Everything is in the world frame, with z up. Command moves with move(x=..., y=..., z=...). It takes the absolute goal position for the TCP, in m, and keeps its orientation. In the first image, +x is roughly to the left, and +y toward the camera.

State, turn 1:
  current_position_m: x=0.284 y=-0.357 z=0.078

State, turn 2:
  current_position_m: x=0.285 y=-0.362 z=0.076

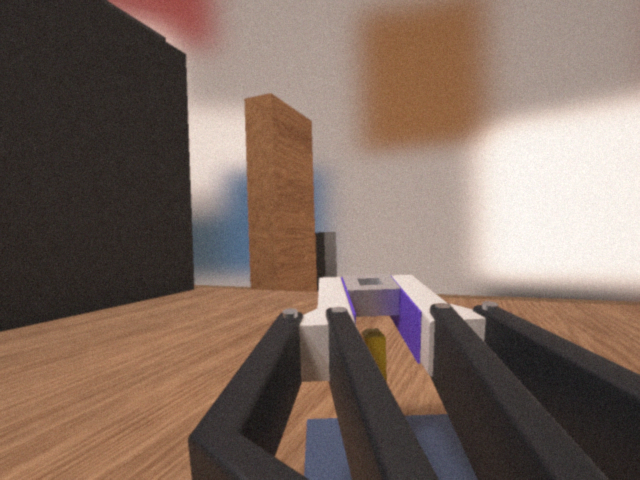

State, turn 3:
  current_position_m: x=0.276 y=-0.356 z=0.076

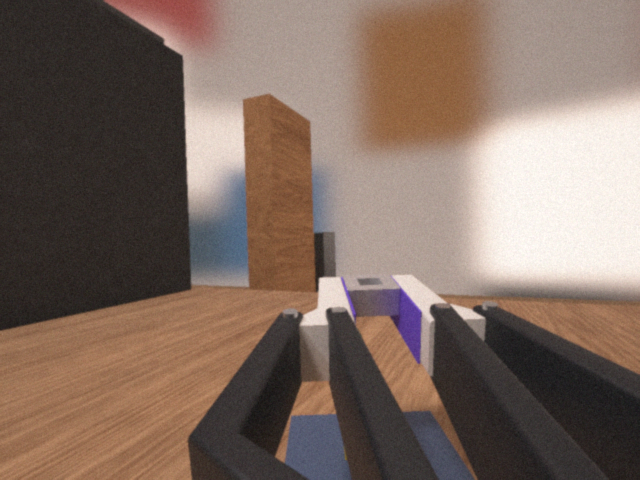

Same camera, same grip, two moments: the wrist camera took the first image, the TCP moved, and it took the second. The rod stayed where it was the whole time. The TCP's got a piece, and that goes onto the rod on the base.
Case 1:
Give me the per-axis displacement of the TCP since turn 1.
x=-0.008 y=0.001 z=-0.002
